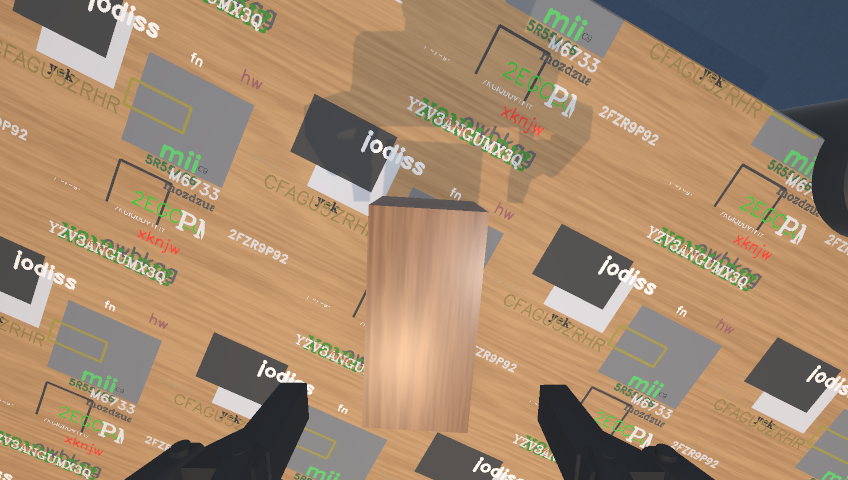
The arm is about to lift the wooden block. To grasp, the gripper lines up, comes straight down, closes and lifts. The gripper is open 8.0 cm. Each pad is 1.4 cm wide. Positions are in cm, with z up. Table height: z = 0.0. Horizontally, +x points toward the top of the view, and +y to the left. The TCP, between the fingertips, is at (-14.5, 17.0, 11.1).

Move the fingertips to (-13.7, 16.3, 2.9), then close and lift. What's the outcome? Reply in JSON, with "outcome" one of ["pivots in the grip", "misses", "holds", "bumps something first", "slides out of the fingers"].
{"outcome": "holds"}
